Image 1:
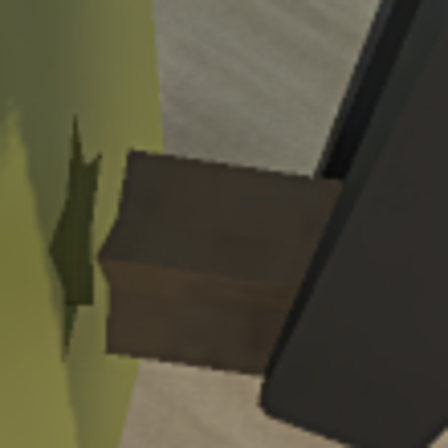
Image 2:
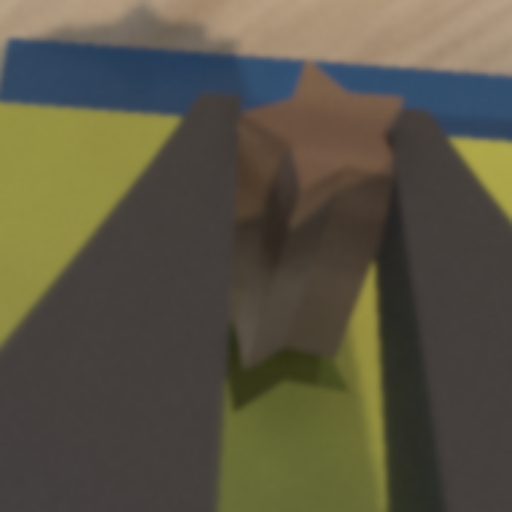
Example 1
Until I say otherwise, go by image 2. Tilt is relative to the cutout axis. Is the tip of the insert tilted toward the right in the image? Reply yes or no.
no

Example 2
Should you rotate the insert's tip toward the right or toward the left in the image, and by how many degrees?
Toward the right, 6.2°

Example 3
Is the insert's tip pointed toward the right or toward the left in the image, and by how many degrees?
Toward the left, 6.2°

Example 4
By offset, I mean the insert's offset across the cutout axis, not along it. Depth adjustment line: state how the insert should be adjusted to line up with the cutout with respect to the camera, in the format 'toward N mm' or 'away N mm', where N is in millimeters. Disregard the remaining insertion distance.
toward 0.6 mm
